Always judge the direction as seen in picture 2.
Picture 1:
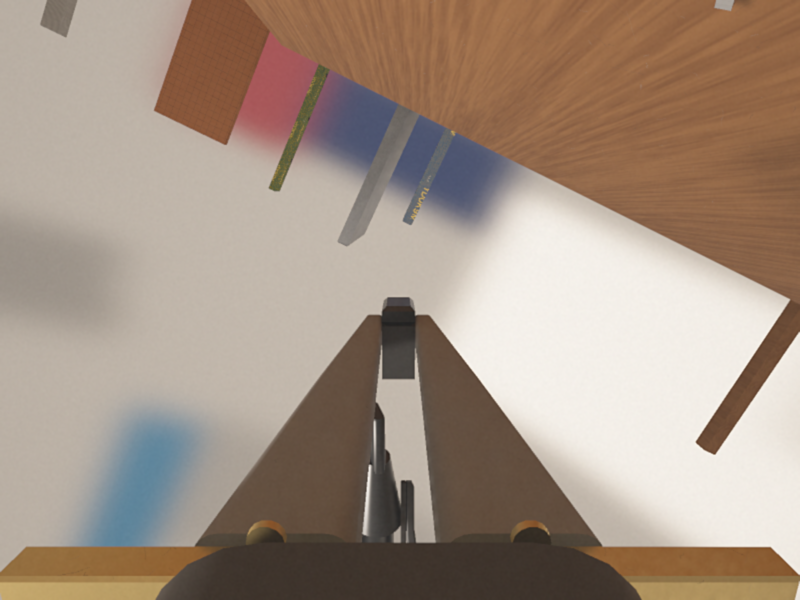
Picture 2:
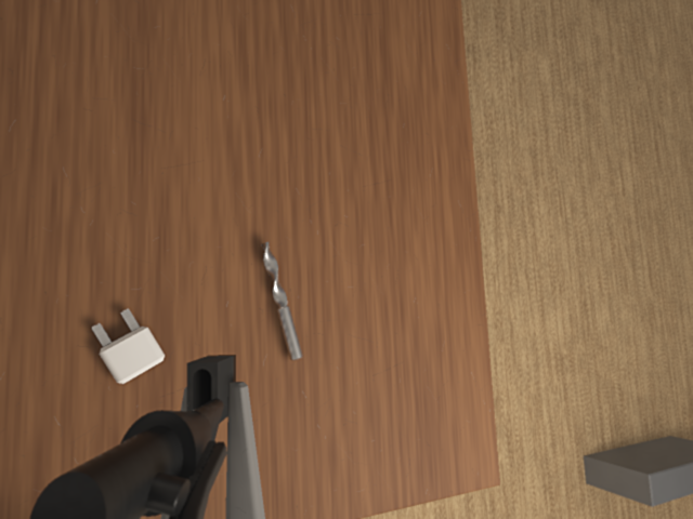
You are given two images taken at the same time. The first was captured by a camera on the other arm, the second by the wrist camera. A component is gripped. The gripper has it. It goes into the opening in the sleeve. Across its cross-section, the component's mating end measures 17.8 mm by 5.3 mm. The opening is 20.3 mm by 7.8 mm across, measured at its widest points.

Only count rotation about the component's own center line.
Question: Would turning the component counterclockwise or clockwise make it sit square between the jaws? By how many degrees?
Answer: Counterclockwise, 14 degrees
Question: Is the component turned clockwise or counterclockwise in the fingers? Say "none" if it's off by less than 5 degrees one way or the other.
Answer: Clockwise
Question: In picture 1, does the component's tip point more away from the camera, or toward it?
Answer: Toward
